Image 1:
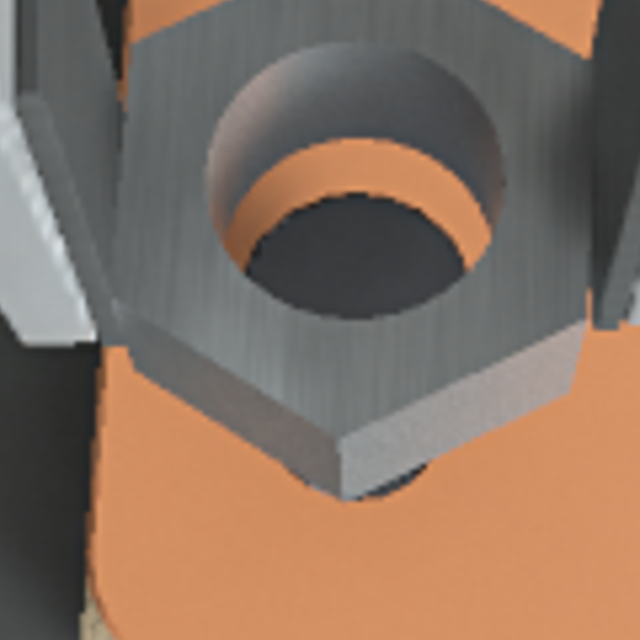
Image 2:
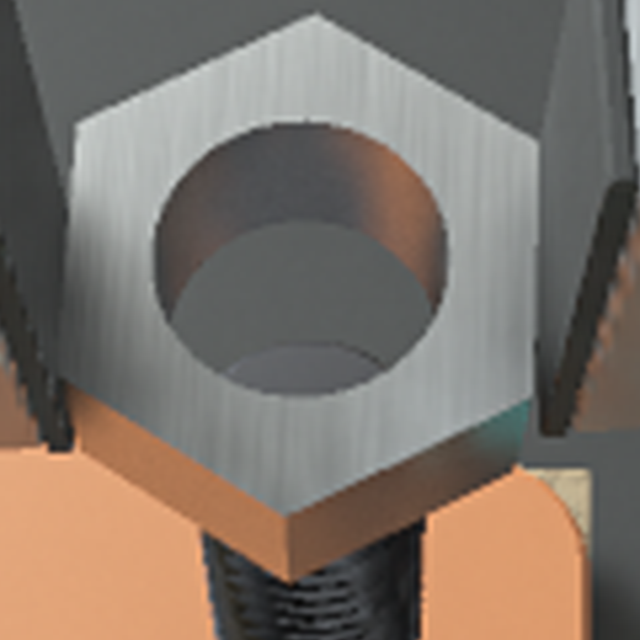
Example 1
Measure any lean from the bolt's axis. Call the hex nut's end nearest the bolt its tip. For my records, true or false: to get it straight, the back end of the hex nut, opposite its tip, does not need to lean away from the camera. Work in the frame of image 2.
False
